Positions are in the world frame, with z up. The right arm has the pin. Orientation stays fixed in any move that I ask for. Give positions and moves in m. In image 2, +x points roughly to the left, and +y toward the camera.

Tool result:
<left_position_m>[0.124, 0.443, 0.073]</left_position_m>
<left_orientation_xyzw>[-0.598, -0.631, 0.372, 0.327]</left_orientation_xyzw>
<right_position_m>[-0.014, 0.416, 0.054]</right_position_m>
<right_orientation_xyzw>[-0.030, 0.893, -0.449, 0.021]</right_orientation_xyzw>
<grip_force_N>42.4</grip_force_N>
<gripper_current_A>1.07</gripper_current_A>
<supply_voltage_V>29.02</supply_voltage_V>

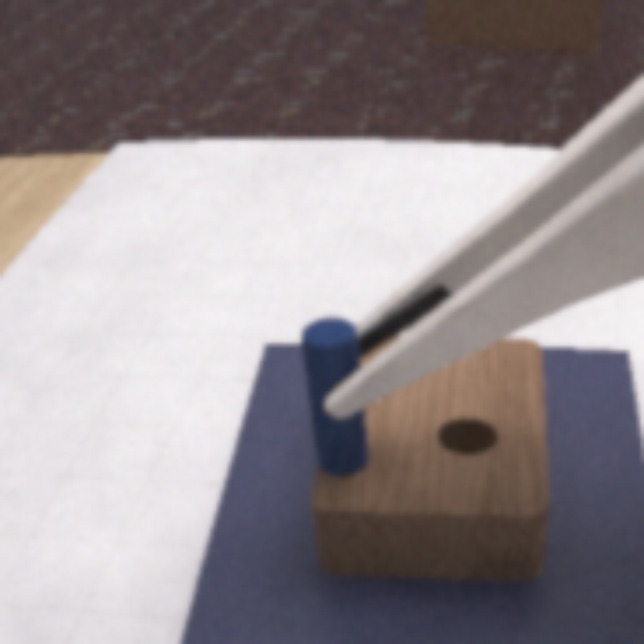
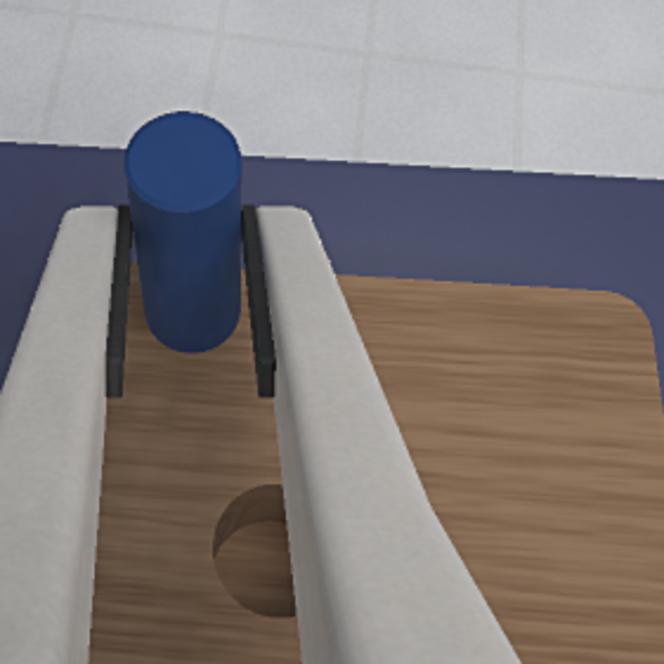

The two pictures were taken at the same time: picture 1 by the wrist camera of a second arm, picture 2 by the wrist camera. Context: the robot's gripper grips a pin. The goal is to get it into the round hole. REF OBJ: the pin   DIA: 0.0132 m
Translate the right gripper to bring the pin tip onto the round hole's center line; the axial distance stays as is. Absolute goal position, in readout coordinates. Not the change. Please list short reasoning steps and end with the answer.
Now at [-0.014, 0.416, 0.054]
Move by [-0.013, 0.031, 0.000]
x: -0.014 - 0.013 = -0.027
y: 0.416 + 0.031 = 0.447
z: 0.054 + 0.000 = 0.054
Answer: [-0.027, 0.447, 0.054]
